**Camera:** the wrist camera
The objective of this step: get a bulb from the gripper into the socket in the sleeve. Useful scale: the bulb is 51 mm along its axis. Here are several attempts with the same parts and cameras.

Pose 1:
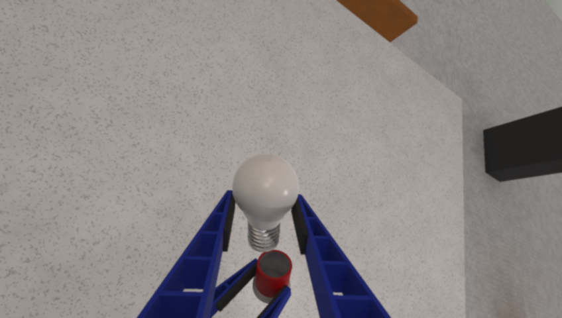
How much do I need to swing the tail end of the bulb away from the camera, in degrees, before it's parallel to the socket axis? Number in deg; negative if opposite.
0
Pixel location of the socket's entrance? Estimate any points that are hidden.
(274, 263)

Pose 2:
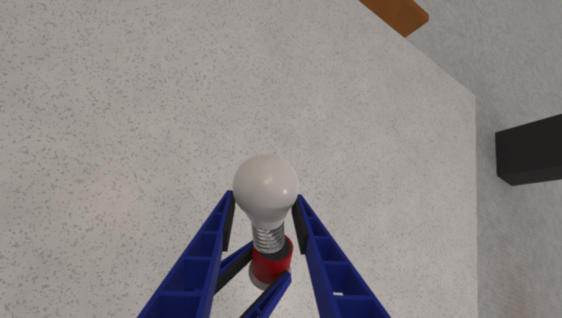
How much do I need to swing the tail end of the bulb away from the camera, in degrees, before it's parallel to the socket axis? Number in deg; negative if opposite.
-2
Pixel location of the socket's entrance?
(273, 245)

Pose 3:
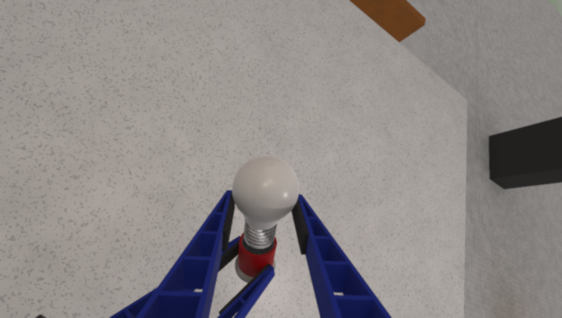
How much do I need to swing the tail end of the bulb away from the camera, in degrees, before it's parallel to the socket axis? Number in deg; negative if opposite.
6
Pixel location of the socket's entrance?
(258, 241)

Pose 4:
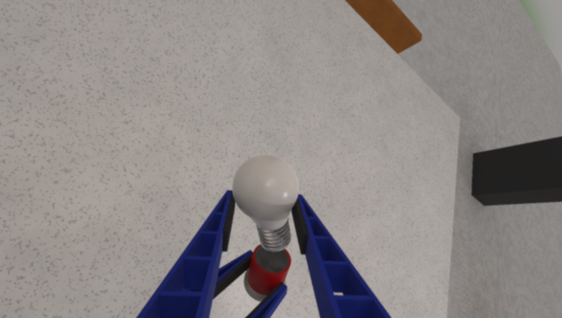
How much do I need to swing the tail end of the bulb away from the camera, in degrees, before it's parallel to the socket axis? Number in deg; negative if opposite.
5
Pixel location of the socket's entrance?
(272, 257)
